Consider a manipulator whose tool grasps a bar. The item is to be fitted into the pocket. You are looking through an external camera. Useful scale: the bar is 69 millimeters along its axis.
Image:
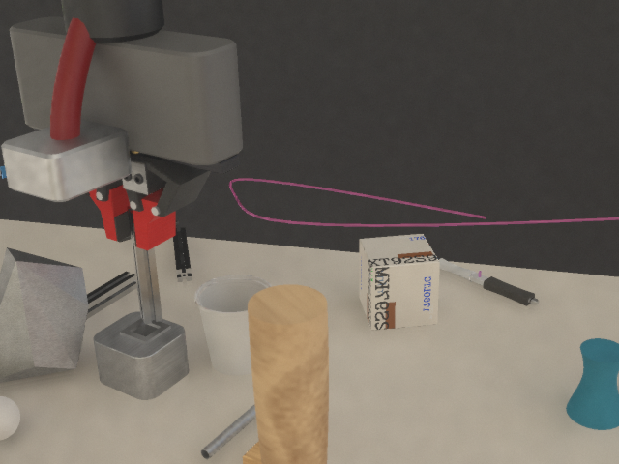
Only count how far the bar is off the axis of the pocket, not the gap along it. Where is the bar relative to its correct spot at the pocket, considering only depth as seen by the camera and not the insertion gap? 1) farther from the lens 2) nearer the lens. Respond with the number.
1
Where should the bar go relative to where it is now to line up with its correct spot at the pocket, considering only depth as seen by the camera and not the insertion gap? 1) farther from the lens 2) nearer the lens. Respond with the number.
2
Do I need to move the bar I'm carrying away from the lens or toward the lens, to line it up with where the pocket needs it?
I need to move it toward the lens.
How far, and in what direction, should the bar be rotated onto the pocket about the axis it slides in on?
31.6 degrees counterclockwise
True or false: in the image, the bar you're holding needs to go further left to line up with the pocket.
True
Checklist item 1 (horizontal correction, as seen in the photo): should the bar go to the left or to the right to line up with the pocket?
Left
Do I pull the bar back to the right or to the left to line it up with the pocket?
left
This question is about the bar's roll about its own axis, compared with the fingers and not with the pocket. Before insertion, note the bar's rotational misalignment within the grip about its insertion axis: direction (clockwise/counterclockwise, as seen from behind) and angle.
Clockwise, 31.6°
